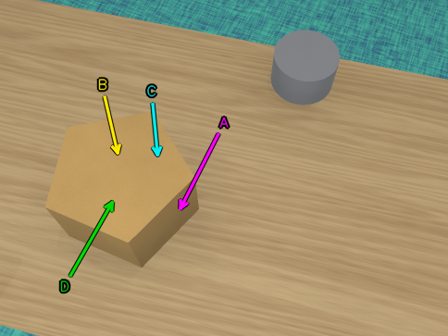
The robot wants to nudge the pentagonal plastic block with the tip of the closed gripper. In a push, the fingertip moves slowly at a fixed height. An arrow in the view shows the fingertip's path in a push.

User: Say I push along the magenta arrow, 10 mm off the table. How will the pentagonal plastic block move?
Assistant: It slides, and turns clockwise by about 15° (seen from above).
